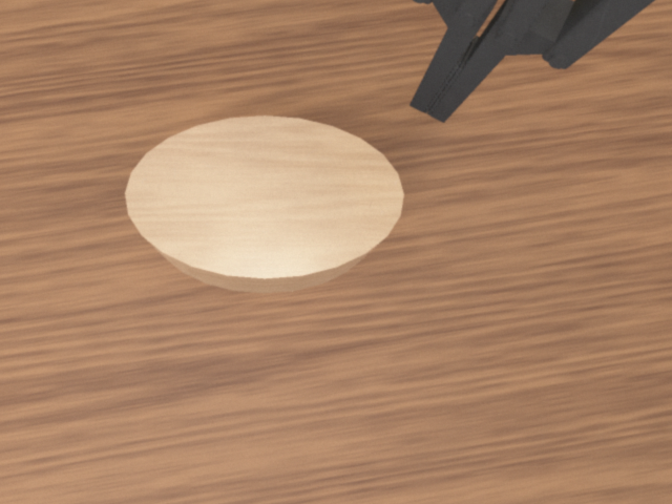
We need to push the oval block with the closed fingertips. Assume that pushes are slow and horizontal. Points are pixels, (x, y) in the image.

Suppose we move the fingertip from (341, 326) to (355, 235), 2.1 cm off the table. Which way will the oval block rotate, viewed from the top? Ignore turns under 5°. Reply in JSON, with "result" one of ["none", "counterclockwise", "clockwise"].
{"result": "counterclockwise"}
